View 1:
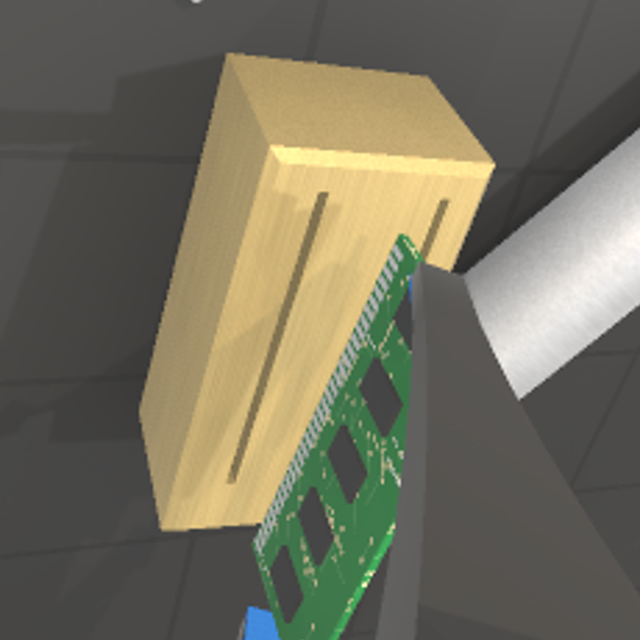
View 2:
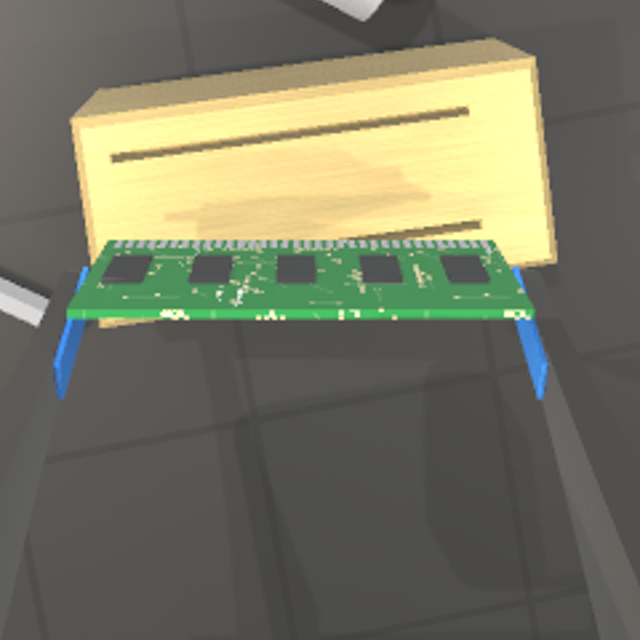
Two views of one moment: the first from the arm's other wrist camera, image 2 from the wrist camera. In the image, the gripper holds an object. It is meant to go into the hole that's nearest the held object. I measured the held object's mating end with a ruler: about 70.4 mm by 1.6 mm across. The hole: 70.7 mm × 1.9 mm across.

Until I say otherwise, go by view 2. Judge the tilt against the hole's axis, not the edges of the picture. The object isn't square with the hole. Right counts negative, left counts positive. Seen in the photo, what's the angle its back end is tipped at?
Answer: 3°
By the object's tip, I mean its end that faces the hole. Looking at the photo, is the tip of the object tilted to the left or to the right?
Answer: To the right.
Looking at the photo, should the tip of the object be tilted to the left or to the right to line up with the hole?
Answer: To the left.
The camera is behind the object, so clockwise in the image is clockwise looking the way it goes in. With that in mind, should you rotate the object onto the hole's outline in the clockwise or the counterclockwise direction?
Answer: Rotate it in the counterclockwise direction.
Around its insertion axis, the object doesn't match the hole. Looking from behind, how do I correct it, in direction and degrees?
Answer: Counter-clockwise by 7°
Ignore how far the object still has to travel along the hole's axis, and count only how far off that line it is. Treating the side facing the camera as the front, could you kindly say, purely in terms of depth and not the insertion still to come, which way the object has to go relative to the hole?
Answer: Toward the back
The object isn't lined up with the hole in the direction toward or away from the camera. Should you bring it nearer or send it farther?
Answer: Farther
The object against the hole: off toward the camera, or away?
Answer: toward the camera
